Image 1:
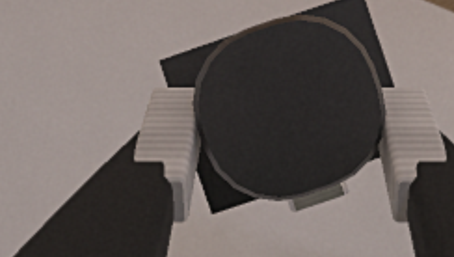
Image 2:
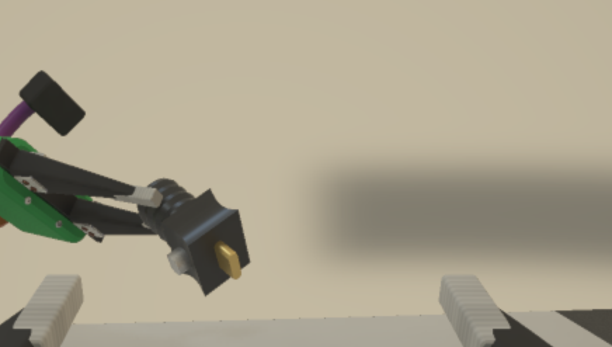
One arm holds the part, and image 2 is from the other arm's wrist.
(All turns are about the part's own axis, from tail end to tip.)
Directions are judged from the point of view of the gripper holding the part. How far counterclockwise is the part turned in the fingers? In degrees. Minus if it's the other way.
18.8

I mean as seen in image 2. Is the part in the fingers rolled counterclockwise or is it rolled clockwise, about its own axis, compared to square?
Clockwise

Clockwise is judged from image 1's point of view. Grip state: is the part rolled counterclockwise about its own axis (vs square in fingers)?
Yes

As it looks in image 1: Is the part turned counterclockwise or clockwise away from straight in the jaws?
Counterclockwise
